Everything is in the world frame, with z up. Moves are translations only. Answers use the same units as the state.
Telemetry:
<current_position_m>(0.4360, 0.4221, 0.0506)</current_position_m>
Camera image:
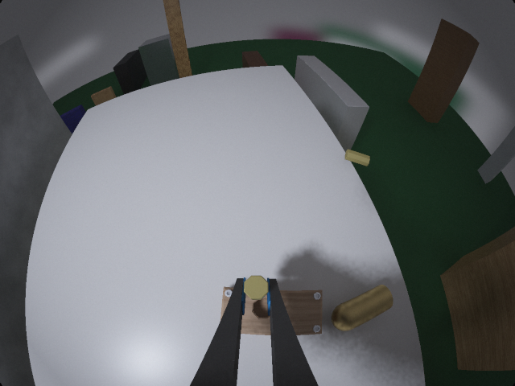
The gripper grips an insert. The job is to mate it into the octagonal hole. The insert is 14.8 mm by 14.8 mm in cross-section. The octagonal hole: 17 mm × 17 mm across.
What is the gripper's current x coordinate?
0.4360 m
